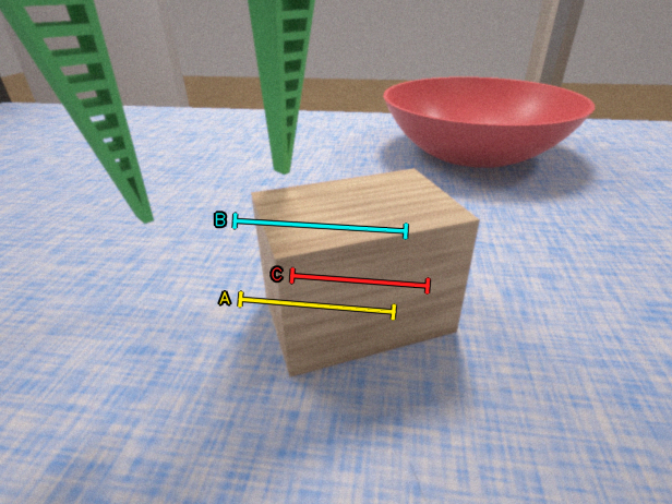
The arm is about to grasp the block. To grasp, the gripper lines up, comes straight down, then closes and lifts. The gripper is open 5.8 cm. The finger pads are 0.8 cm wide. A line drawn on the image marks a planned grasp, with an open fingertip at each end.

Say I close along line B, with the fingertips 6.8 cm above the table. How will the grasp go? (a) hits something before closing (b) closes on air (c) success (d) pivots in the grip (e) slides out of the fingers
b
